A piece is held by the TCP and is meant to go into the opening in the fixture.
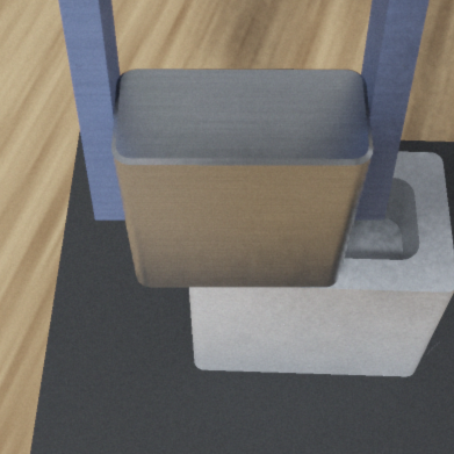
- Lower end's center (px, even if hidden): (237, 246)
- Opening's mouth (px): (320, 215)
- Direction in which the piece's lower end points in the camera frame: [0.00, 0.53, 0.85]
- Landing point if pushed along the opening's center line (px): (236, 277)
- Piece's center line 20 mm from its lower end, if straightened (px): (239, 184)

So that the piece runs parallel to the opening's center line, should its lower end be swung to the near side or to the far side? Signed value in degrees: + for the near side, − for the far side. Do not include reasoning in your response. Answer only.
2.0

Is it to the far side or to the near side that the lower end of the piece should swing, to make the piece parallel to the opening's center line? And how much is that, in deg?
2.0° to the near side

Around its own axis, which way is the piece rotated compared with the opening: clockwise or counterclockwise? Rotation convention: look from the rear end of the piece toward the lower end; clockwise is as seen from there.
Counterclockwise

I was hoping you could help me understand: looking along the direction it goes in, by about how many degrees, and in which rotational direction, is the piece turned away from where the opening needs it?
1.9° counterclockwise

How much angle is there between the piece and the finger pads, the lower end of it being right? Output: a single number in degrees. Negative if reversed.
-0.2

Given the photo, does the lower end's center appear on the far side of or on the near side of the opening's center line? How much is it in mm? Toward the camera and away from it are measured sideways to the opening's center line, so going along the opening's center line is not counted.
15 mm to the near side

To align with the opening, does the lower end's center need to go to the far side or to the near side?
Far side
